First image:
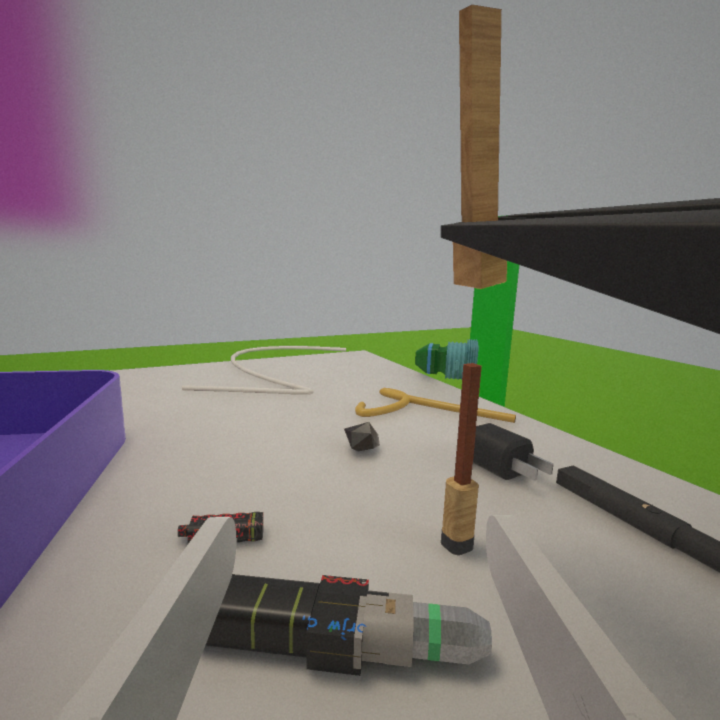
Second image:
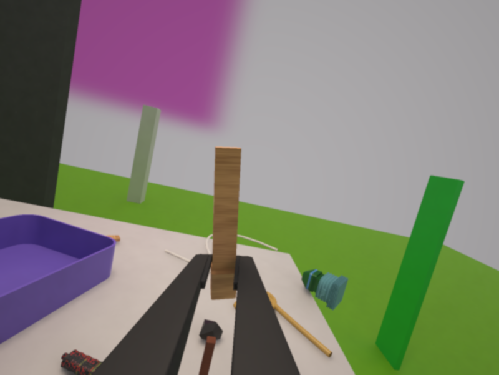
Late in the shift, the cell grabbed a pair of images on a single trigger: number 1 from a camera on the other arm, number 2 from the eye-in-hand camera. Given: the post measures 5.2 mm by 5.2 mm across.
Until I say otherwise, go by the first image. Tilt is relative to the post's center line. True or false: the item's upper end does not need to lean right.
false
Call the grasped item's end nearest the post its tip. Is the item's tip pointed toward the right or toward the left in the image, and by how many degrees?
Toward the right, 5°
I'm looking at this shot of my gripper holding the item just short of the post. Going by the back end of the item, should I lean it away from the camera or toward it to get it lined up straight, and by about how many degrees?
Away from the camera, 10°
